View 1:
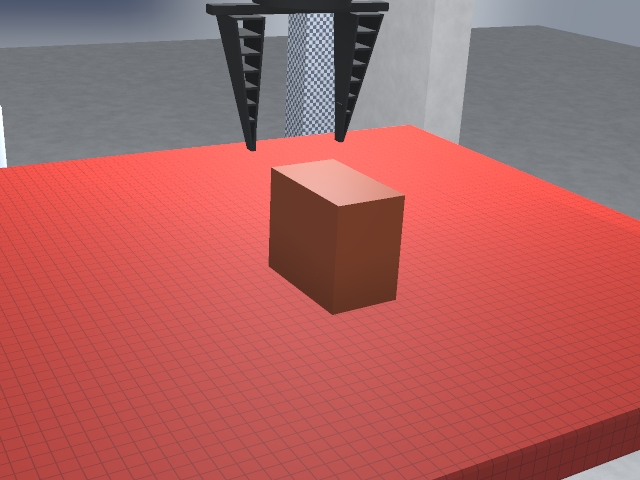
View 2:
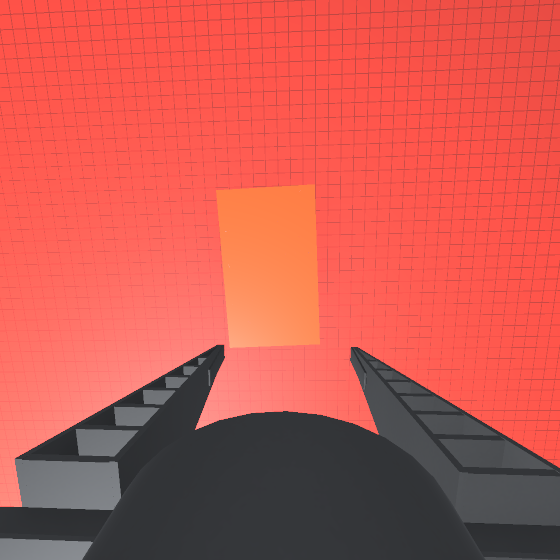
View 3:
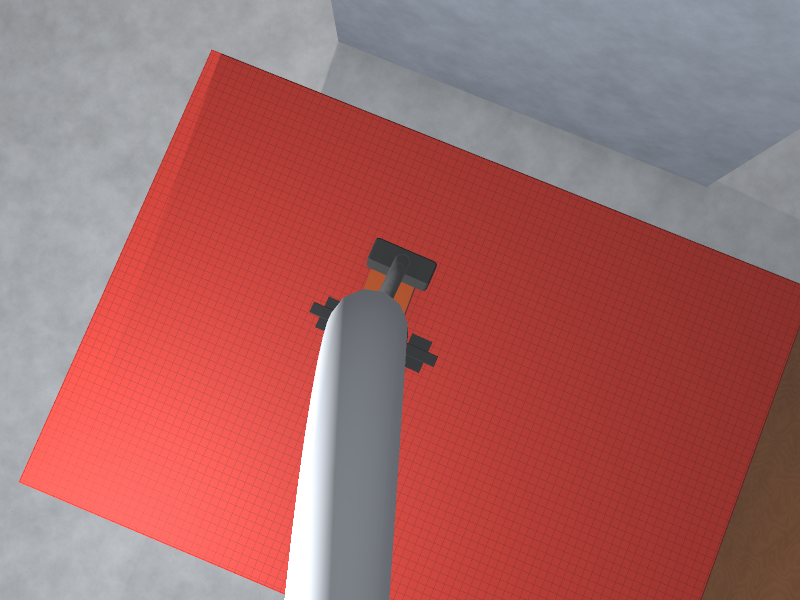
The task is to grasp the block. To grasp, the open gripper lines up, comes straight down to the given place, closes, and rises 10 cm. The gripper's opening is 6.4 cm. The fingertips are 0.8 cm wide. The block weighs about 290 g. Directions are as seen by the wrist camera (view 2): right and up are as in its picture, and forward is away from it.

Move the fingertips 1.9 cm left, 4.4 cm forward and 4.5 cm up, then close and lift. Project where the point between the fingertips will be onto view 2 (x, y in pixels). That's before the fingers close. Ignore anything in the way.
(257, 267)

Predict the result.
A finger hits the block on the way in.
